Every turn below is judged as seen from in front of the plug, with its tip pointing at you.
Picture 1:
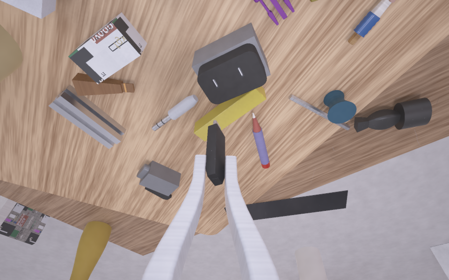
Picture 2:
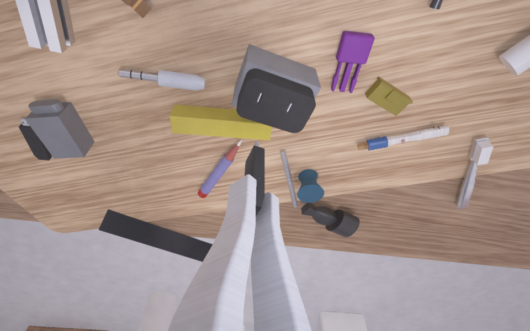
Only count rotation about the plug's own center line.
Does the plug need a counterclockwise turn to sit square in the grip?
yes
